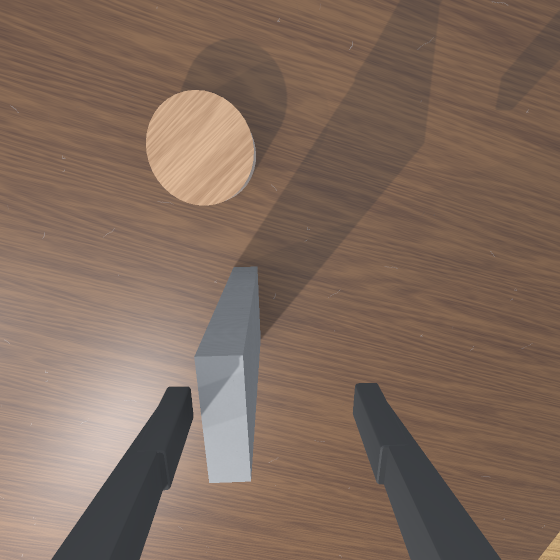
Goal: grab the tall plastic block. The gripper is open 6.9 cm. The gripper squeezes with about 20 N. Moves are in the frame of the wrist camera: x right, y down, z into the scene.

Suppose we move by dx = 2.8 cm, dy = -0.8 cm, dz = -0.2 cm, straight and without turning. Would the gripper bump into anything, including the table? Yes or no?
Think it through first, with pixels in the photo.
Path of the gripper's tip: (273, 400) to (339, 383)
Height above the table: 11.8 cm to 11.8 cm
After 0.6 cm, a finger hits the tall plastic block at (199, 398).
Answer: Yes
